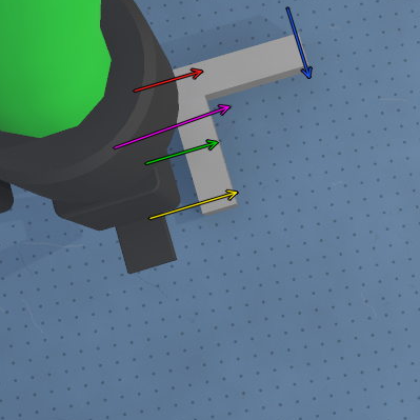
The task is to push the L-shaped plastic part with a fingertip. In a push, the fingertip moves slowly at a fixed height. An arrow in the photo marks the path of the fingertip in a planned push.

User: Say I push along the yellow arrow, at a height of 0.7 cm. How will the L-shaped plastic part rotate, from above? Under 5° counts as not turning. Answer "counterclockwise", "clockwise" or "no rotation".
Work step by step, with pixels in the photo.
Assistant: The push goes from (149, 218) to (236, 192).
In the photo, it goes mostly right.
The center of mass is at (222, 109).
The push's line passes below the center of mass.
Pushing right, below the center of mass, turns it counterclockwise.
Answer: counterclockwise
